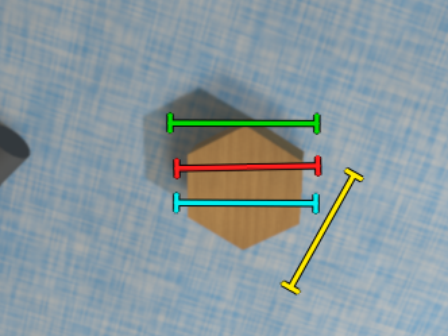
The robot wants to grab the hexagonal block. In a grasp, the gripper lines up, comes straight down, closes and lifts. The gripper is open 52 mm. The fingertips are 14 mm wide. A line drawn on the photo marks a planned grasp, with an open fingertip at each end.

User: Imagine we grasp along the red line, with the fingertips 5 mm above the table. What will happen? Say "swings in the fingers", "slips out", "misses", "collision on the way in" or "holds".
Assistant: holds
